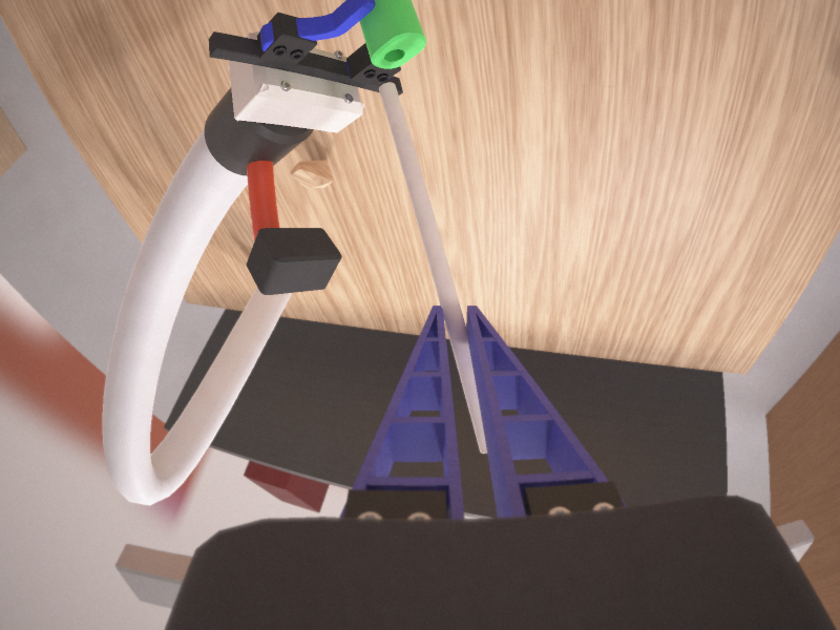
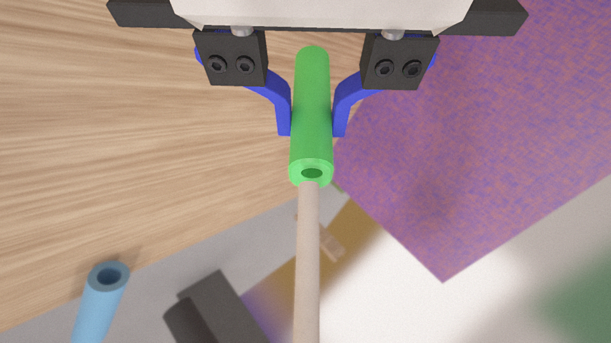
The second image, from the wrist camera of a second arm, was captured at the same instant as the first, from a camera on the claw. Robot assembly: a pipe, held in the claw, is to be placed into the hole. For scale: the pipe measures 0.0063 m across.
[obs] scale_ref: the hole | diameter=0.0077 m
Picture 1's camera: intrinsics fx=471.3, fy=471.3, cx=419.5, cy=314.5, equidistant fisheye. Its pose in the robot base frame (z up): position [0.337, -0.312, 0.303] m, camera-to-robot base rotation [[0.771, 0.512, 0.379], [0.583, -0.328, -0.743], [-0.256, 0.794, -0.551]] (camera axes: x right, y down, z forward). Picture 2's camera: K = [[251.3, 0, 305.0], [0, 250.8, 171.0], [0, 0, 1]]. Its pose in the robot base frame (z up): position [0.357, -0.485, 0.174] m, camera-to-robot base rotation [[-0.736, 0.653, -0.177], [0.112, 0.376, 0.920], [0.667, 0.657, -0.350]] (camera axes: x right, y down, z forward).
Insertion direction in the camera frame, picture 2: [0.02, -0.88, 0.48]
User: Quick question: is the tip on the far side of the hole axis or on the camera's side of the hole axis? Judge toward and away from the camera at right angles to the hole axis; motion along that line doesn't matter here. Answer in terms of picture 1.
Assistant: Far side
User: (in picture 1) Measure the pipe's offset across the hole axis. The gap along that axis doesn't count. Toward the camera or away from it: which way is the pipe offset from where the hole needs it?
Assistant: Away
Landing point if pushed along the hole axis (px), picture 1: (381, 69)
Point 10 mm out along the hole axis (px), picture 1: (401, 77)
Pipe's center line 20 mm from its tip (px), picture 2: (307, 251)
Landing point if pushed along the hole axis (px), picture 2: (309, 161)
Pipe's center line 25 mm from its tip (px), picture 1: (404, 144)
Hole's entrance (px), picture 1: (394, 56)
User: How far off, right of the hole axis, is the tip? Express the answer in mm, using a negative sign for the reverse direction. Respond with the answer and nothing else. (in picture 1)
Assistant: -6.1
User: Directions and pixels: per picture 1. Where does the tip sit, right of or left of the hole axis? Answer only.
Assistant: Left
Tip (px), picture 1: (387, 87)
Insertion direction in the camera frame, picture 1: [-0.26, -0.96, 0.06]
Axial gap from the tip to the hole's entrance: 8.8 mm
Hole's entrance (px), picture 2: (311, 173)
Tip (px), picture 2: (308, 185)
